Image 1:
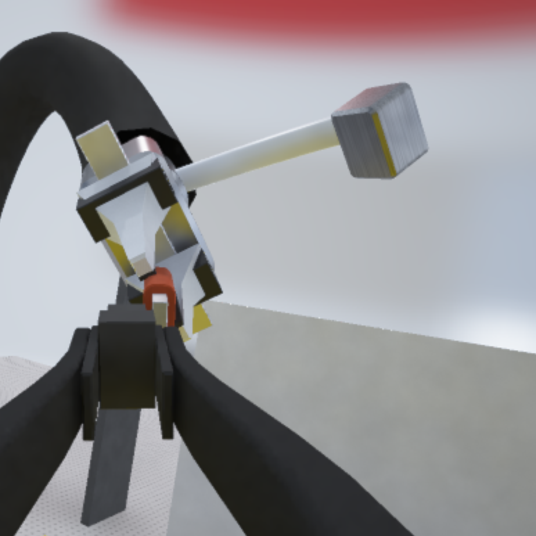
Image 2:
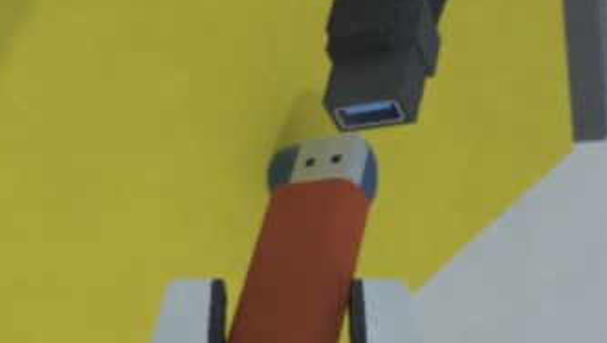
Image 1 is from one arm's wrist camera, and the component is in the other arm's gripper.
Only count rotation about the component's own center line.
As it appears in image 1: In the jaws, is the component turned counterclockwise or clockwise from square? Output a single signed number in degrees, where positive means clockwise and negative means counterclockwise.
29
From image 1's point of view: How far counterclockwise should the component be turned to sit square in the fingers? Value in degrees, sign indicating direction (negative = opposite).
29
